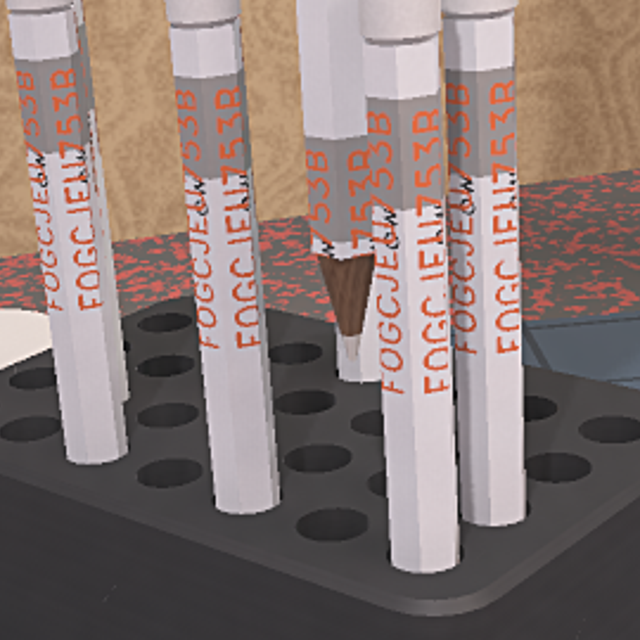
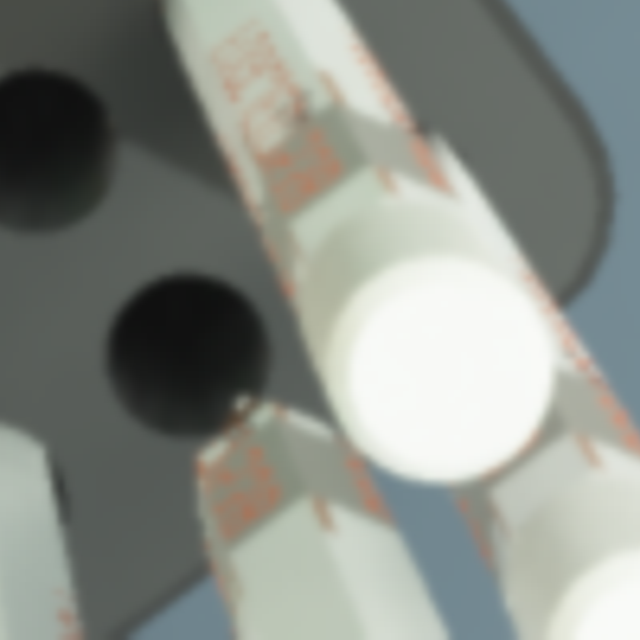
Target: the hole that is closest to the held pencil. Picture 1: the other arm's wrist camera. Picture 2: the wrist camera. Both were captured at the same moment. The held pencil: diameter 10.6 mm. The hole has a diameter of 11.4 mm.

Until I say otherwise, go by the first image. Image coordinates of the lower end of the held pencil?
[352, 360]
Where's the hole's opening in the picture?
[332, 524]
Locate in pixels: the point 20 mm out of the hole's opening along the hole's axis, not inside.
[324, 403]
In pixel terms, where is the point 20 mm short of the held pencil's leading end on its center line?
[345, 228]
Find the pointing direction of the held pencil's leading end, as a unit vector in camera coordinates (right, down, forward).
[0.07, 0.92, 0.38]
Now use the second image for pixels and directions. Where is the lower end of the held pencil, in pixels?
[245, 406]
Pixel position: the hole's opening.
[188, 355]
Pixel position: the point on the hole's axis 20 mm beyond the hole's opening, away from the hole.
[218, 445]
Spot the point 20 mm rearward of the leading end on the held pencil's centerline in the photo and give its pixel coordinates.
[286, 508]
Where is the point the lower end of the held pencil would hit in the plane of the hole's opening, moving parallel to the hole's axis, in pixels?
[202, 290]
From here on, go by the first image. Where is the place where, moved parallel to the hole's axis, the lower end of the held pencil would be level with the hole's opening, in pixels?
[363, 522]
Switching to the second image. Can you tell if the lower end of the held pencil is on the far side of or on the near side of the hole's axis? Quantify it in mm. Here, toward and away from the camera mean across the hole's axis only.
3.9 mm to the near side
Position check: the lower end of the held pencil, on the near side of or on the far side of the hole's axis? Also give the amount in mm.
3.9 mm to the near side
